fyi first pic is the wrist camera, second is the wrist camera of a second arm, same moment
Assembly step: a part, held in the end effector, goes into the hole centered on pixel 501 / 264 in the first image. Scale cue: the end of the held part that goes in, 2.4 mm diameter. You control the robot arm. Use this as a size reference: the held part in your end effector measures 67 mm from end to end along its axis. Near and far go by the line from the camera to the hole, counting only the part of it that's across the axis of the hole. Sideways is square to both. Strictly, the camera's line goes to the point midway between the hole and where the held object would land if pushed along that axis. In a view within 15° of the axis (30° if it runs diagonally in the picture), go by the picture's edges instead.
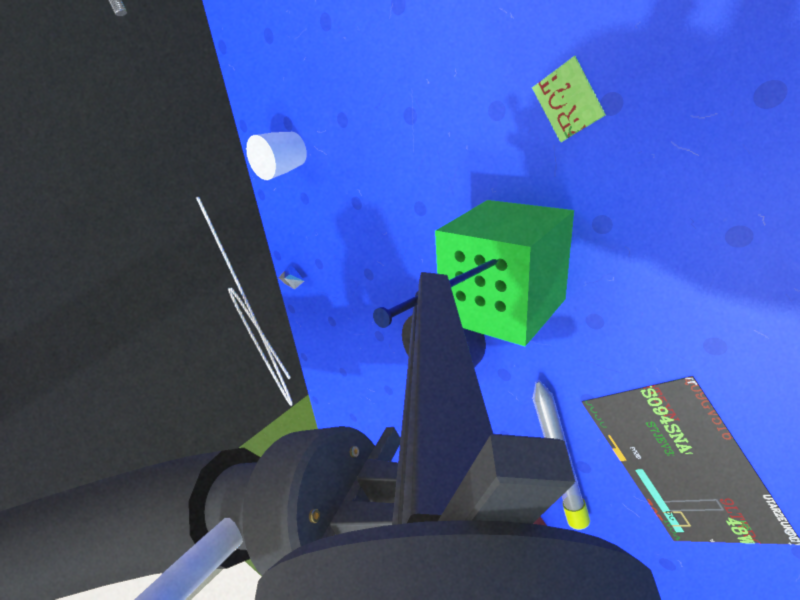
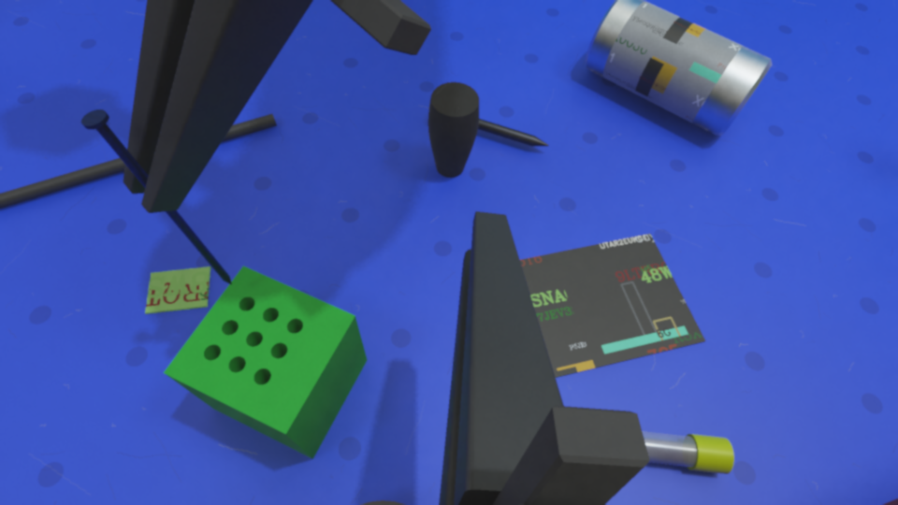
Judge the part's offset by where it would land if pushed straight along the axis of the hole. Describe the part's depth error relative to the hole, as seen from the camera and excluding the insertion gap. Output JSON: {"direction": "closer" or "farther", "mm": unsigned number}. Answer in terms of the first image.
{"direction": "closer", "mm": 4.9}
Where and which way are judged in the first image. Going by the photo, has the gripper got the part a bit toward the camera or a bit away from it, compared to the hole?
A bit toward the camera, 4.9 mm.
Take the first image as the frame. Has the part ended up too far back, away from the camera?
No
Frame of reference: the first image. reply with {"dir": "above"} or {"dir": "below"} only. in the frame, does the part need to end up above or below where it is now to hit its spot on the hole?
{"dir": "below"}
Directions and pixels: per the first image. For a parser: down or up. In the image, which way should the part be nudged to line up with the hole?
down
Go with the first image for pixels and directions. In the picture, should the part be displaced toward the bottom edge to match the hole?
Yes
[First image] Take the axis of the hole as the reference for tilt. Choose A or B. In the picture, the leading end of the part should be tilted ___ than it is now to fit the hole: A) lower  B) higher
B
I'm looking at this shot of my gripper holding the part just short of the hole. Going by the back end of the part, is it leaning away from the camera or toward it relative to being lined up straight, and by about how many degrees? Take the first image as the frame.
Toward the camera, 8°
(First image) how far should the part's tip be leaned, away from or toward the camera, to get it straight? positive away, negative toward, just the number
-8°
